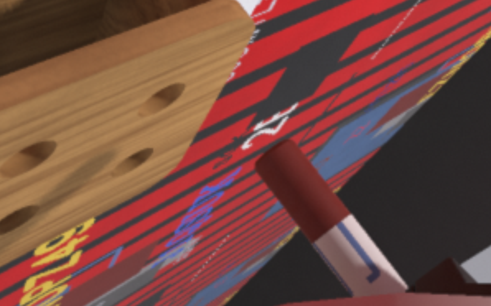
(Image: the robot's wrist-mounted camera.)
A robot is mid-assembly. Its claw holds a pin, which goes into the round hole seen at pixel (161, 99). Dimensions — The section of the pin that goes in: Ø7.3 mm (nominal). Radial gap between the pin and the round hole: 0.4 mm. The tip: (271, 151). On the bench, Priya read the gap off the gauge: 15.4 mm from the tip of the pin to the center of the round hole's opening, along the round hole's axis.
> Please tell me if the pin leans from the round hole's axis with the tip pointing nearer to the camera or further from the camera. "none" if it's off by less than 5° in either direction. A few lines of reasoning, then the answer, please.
If it were straight, the pin would be seen about 79° from end-on
It's seen about 81° from end-on
Its tail end leans 81 - 79 = 2° further from the camera, so its tip points nearer to the camera
=> none
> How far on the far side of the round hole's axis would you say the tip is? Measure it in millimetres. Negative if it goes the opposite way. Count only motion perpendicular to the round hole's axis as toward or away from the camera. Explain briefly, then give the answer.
Tip at (271, 151), round hole at (161, 99)
Gap along the axis ≈ 15.4 mm
Pushed straight in, it lands at (210, 70)
Its miss has a component of 3.2 px further from the camera
Scale that way ≈ 2.21 px/mm
Offset = 3.2 / 2.21 = 1.4 mm
=> 1.4
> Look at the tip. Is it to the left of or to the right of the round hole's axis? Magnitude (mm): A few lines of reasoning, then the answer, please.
Tip at (271, 151), round hole at (161, 99)
Gap along the axis ≈ 15.4 mm
Pushed straight in, it lands at (210, 70)
Its miss has a component of 56.5 px to the right
Scale that way ≈ 6.83 px/mm
Offset = 56.5 / 6.83 = 8.3 mm
=> Right, 8.3 mm
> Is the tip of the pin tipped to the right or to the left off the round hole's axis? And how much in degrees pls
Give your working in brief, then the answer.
Tip at (271, 151)
20 mm back along its center line: (353, 257)
If it were straight, that would be at (352, 259)
The difference has a component of 2.0 px to the right
At about 6.85 px/mm, that's 2.0 / 6.85 = 0.3 mm
Its tail end leans asin(0.3 / 20) = 1° that way, so its tip points to the left
=> Left, 1°
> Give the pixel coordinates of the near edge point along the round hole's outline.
(155, 93)
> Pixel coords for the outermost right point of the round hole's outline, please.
(184, 84)
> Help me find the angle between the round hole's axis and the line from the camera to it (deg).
71°
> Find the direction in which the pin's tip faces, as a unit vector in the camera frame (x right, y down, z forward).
[-0.61, -0.79, 0.04]
